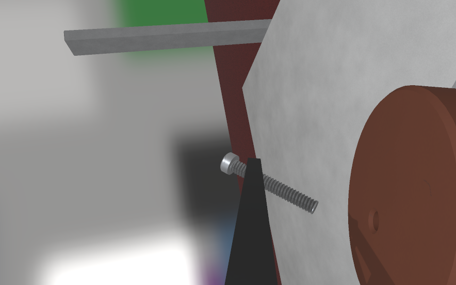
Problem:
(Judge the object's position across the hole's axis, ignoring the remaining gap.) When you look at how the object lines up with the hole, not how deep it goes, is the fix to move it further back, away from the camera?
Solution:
No
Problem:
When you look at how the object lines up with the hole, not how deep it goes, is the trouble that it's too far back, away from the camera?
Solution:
Yes
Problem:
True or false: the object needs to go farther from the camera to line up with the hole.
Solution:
False
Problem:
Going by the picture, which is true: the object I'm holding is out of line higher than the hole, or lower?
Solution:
higher
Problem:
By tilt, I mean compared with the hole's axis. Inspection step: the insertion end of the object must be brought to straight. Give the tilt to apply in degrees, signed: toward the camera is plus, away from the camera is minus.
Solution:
-18°
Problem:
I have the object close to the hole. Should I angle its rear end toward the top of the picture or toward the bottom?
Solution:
Bottom
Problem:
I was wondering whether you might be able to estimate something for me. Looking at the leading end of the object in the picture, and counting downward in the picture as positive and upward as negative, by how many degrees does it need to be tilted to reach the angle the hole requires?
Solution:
-23°
